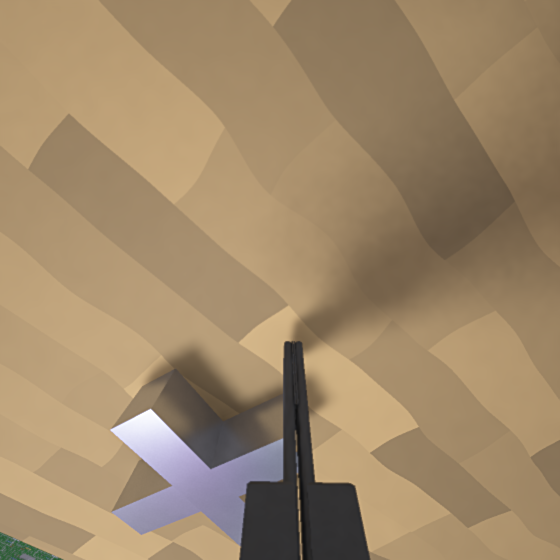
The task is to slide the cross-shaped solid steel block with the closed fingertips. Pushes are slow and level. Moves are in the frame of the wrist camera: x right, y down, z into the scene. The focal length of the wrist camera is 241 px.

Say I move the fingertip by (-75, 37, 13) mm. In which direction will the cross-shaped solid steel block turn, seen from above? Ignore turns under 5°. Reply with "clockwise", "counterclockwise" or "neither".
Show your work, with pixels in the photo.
The push goes from (292, 354) to (159, 412).
In the photo, it goes mostly left.
The center of mass is at (212, 464). Projected to the push's height, it's at (215, 453).
The push's line passes above the center of mass.
Pushing left, above the center of mass, turns it counterclockwise.
Answer: counterclockwise

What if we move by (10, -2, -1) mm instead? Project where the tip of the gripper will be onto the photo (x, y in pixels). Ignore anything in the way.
(311, 351)

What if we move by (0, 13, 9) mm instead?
(291, 373)
